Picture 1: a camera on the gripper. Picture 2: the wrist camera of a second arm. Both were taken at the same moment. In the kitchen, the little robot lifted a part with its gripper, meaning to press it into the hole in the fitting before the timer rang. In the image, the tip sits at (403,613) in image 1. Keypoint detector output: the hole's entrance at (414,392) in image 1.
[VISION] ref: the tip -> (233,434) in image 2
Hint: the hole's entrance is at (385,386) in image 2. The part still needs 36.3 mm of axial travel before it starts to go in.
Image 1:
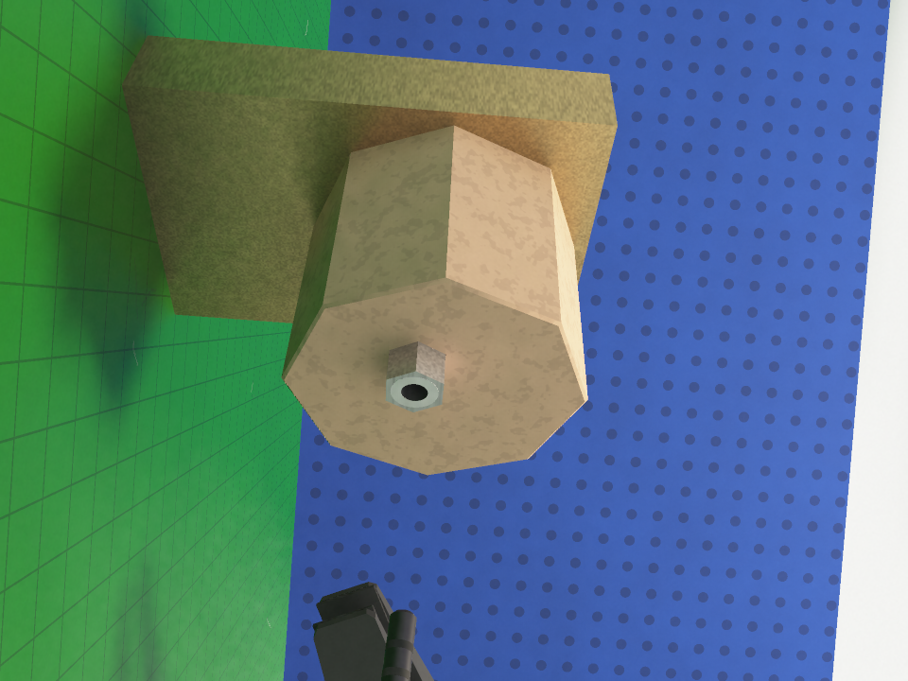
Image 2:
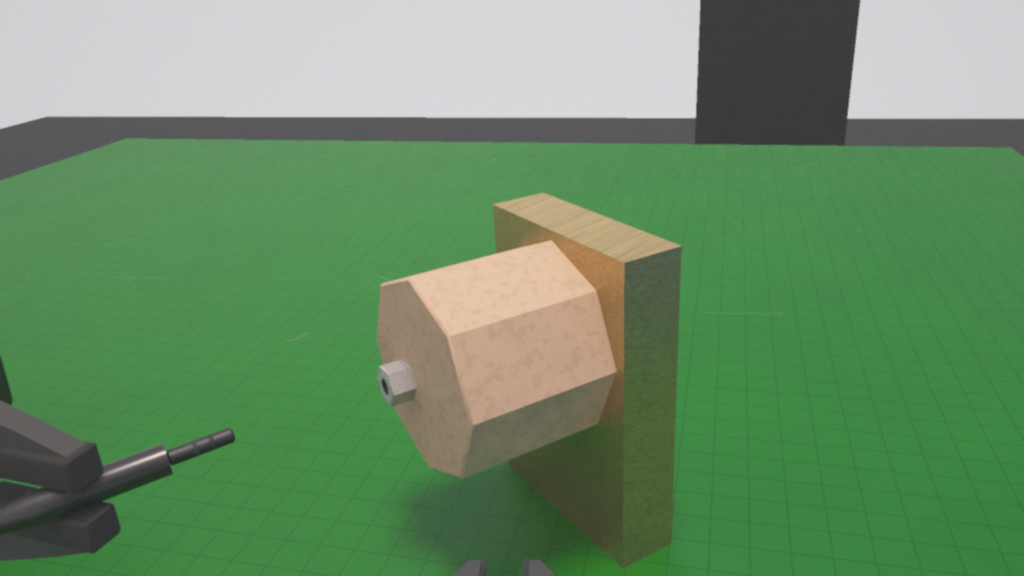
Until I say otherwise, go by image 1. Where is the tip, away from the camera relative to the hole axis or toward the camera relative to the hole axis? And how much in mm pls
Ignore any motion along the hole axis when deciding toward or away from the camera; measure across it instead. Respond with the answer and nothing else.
Away, 0.6 mm

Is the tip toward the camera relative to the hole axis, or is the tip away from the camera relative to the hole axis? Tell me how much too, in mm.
Away, 0.6 mm

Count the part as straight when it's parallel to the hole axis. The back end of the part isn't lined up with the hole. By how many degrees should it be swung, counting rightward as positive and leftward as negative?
+3°

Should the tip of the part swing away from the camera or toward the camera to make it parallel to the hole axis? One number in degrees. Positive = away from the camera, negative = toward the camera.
0

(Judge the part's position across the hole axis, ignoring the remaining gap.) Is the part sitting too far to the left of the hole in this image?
No

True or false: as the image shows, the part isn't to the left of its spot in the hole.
True

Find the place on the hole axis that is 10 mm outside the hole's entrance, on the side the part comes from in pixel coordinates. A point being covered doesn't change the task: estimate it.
(410,444)

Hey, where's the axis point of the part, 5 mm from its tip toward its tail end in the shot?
(399,651)

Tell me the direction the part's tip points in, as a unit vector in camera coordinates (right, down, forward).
[0.08, -0.74, 0.67]

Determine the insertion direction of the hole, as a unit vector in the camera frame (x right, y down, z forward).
[0.03, -0.74, 0.67]

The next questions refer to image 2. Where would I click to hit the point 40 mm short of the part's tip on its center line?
(30,510)

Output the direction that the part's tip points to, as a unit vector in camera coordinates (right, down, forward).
[0.84, -0.29, 0.46]

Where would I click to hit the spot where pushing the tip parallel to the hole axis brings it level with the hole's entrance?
(385,384)

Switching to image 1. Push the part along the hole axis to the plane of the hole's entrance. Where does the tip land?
(419,395)

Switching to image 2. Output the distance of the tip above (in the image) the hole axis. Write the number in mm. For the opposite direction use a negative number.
0.5

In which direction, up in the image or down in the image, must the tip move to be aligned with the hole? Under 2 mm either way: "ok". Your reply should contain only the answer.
ok
